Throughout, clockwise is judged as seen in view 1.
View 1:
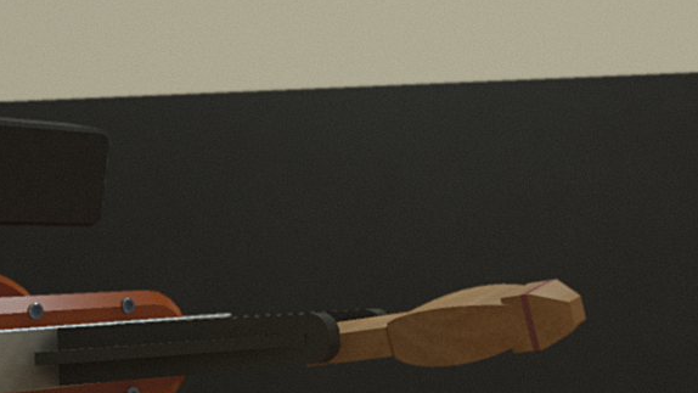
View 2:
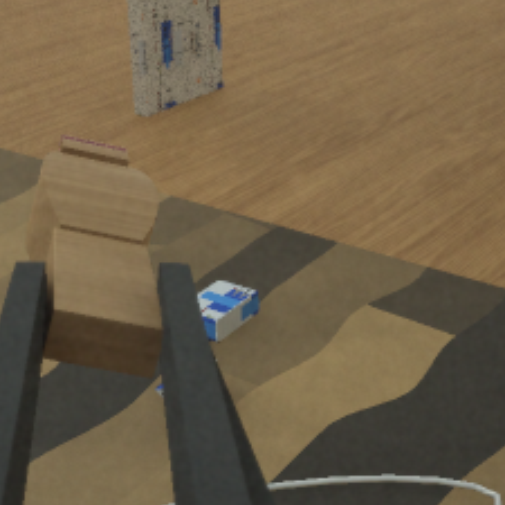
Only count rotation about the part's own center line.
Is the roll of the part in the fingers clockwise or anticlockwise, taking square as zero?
anticlockwise
